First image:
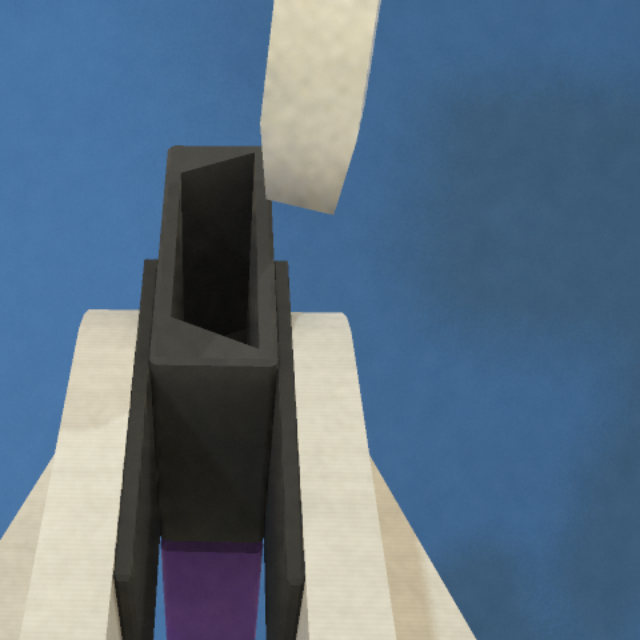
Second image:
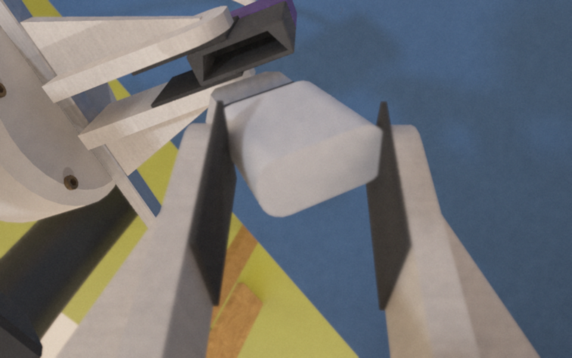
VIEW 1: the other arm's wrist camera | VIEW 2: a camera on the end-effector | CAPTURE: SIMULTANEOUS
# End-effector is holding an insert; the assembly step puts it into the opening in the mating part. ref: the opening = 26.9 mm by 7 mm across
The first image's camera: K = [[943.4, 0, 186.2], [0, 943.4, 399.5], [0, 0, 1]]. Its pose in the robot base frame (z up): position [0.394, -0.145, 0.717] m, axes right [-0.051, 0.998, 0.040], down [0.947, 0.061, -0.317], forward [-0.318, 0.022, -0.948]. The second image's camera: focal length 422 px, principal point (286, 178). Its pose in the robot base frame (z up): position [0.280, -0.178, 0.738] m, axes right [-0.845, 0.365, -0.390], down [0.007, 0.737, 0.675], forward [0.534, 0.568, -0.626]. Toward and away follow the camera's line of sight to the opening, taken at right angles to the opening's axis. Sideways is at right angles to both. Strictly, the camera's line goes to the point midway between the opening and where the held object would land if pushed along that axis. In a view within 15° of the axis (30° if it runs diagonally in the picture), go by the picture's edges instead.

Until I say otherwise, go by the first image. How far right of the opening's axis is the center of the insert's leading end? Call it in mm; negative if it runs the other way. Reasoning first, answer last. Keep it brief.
Tip at (308, 185), opening at (216, 239)
Gap along the axis ≈ 6.6 mm
Pushed straight in, it lands at (302, 251)
Its miss has a component of 86.1 px right
Scale that way ≈ 11.7 px/mm
Offset = 86.1 / 11.7 = 7.4 mm
So: 7.4
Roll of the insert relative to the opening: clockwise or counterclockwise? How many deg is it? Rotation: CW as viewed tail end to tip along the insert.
clockwise, 10°
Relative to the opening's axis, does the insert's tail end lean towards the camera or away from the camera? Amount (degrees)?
away, 24°
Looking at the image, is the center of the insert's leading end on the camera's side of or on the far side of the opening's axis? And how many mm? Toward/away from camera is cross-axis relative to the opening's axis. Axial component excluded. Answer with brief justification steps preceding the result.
The first image: tip at (308, 185), opening at (216, 239)
The second image: tip at (242, 88), opening at (239, 54)
Let g be the gap along the axis, d the offset away from the first image's camera, and s the offset to the right in the first image
s ≈ 7.4 mm
In the first image it looks 4.3 mm out along the axis: 0.79 g + 0.61 d - 0.03 s = 4.3
In the second image it looks 8.0 mm out along the axis: 0.33 g - 0.65 d + 0.68 s = 8.0
Solving: g = 6.6 mm, d = -1.2 mm
So: camera's side, 1.2 mm
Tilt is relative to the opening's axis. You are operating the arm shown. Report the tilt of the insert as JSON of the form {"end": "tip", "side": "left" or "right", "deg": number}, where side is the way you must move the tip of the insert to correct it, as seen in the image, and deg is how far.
{"end": "tip", "side": "right", "deg": 4}
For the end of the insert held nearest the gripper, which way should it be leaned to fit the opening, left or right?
left
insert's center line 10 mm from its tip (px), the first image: (326, 52)
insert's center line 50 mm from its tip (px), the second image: (320, 167)
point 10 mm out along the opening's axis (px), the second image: (234, 67)
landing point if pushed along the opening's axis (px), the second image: (245, 79)
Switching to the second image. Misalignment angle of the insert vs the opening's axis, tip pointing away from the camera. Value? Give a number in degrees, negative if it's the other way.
13
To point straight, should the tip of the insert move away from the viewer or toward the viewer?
toward
